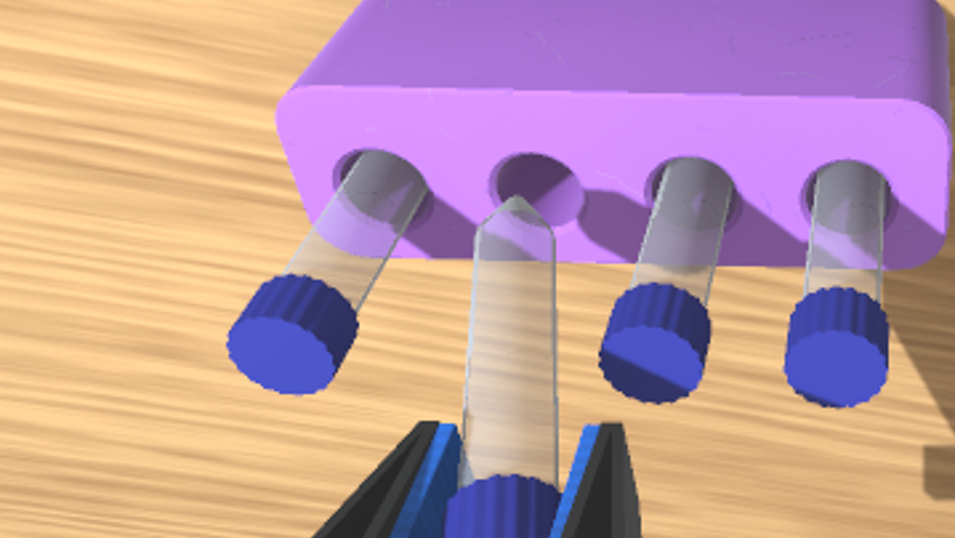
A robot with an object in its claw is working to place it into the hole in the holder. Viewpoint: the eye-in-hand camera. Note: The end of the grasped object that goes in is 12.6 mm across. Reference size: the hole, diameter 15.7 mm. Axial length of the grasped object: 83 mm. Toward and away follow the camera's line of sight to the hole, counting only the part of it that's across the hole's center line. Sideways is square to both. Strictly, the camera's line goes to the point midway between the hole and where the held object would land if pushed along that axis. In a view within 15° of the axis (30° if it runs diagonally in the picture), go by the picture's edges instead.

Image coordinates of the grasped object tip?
[516, 203]

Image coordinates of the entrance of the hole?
[538, 194]

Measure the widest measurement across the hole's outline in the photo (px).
91

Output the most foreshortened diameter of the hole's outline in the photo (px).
69

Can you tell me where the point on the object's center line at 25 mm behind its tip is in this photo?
[514, 292]

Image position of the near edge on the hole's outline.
[553, 162]

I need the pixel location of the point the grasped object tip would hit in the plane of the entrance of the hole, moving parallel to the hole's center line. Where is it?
[531, 172]

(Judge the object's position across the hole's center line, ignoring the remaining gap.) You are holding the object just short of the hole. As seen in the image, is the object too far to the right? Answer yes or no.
No

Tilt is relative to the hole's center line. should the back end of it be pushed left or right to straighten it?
left

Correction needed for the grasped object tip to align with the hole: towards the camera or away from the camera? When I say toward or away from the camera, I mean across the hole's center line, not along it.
Away

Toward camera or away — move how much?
3.8 mm away from the camera.
